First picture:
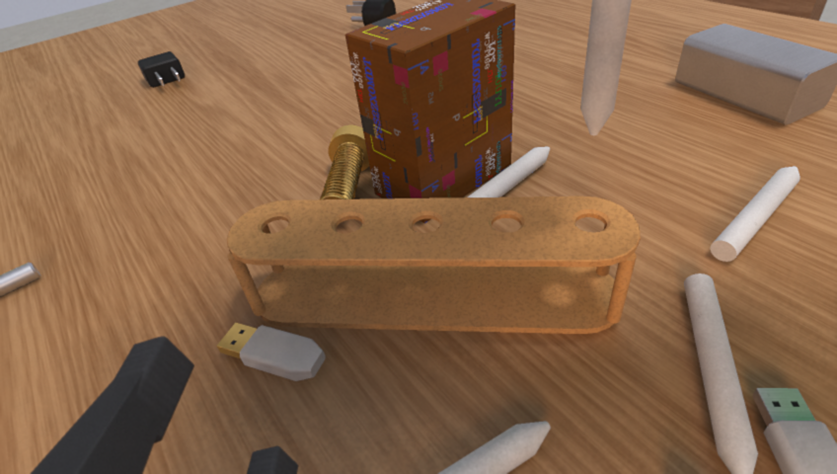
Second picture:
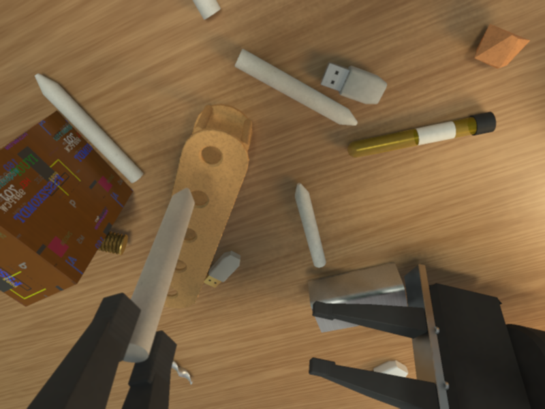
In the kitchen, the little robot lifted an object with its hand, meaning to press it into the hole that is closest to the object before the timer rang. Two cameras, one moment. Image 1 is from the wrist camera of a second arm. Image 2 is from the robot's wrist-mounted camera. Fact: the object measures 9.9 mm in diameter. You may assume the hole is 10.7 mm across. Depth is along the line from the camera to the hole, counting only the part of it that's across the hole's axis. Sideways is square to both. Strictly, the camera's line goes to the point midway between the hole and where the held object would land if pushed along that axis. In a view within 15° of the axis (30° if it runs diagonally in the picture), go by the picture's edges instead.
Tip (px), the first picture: (593, 133)
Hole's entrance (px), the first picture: (591, 220)
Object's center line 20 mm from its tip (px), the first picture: (601, 73)
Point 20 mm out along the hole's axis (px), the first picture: (599, 172)
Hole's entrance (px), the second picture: (210, 156)
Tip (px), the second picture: (186, 190)
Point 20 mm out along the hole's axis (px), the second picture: (204, 176)
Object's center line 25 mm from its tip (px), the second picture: (174, 226)
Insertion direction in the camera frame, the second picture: [0.01, -0.59, 0.81]
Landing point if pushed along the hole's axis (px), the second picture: (199, 156)
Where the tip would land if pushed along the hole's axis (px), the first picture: (582, 210)

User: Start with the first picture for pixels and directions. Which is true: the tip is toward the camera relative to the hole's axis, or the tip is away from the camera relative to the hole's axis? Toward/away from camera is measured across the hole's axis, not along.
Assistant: Away

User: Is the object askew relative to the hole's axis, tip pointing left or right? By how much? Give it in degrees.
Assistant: 1 degree right

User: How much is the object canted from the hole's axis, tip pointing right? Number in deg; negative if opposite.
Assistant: 1

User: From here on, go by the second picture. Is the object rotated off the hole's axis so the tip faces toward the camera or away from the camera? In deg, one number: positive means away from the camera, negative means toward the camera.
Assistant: -1

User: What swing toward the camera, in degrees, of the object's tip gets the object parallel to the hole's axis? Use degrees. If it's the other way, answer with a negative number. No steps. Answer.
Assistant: -1
